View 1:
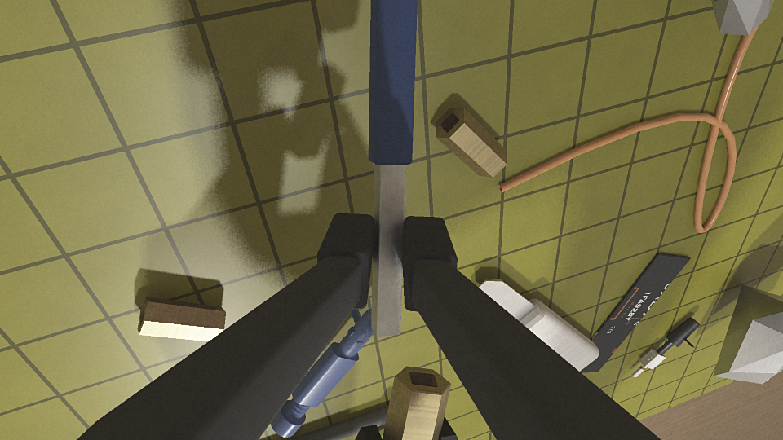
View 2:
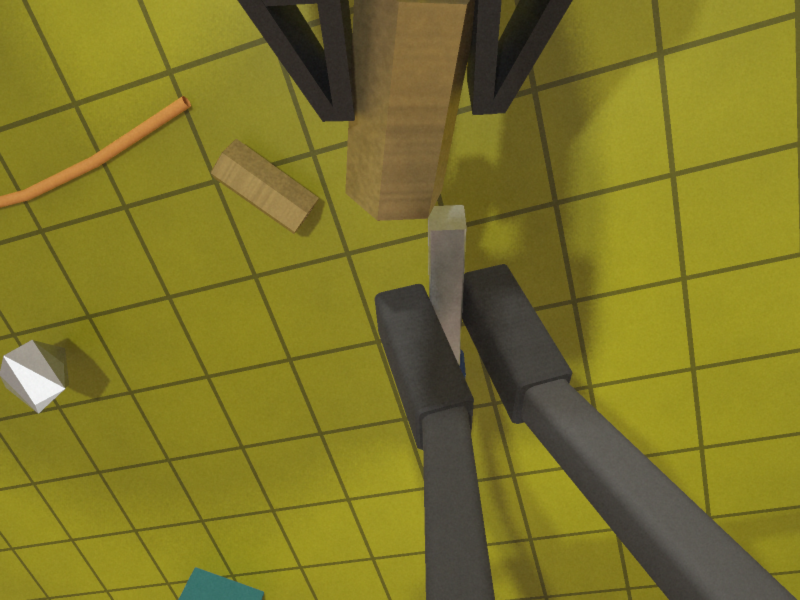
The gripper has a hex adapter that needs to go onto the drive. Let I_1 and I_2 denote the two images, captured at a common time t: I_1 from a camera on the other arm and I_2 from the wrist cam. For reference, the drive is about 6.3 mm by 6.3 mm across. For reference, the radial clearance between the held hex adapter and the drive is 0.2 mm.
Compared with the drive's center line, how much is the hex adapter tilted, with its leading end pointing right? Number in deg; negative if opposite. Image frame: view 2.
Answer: -9
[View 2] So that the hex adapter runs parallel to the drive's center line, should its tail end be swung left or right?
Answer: Left
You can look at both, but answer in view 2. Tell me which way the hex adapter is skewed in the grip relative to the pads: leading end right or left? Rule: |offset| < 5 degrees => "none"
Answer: Left
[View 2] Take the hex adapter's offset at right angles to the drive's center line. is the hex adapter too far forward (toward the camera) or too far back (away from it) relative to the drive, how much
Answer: too far forward, 6.9 mm
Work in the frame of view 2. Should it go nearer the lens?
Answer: No
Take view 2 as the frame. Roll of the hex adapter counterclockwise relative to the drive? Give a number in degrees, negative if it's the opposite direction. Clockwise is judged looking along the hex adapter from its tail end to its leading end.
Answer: 11
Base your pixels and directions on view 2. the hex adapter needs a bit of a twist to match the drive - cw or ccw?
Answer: cw
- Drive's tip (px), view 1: (385, 330)
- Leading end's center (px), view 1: (423, 379)
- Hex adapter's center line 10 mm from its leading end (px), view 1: (415, 414)
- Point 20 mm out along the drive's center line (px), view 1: (384, 400)
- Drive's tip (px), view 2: (446, 217)
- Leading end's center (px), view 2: (394, 193)
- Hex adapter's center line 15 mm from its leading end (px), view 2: (405, 101)
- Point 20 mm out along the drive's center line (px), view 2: (448, 112)
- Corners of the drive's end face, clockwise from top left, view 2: (427, 206), (463, 204), (466, 229), (428, 230)
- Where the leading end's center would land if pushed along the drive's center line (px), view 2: (398, 246)
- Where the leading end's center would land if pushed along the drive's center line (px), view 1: (424, 338)
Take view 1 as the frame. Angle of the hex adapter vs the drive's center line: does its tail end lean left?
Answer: Yes
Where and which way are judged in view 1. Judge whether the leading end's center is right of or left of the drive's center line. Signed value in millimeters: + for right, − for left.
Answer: 10.0
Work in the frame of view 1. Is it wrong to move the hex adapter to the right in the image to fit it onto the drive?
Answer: Yes
